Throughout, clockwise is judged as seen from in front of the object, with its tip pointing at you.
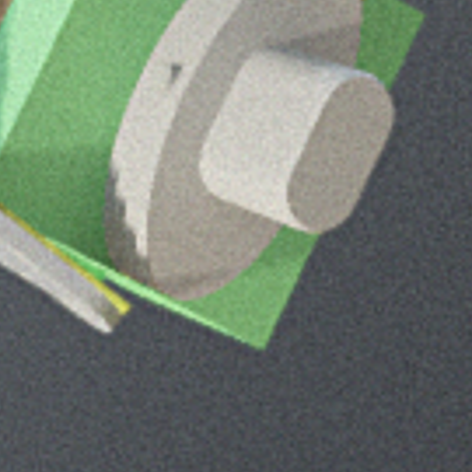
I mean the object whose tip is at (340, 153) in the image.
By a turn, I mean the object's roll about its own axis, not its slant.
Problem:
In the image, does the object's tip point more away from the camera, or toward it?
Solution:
Toward

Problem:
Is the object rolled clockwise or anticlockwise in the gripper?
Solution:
Anticlockwise

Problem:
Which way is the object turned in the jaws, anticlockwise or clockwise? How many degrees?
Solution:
Anticlockwise, 14°
